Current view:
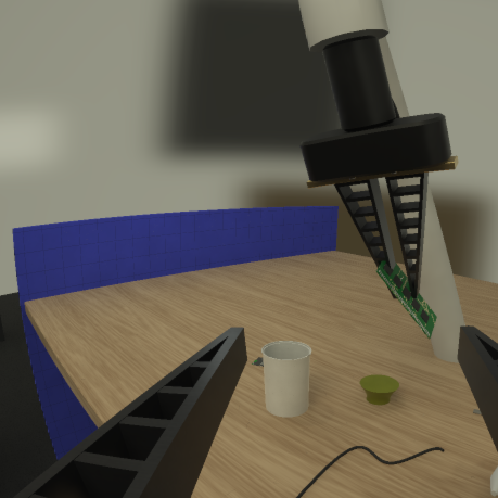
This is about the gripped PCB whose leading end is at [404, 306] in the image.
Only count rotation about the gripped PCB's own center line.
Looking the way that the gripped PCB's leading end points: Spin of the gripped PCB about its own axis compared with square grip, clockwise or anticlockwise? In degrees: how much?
clockwise, 26°
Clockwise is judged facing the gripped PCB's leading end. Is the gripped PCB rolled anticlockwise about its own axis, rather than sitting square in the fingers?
yes
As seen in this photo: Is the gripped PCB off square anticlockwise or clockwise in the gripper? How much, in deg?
anticlockwise, 26°
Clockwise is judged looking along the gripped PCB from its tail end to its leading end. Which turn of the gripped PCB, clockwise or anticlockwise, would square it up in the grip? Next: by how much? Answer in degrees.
anticlockwise, 26°
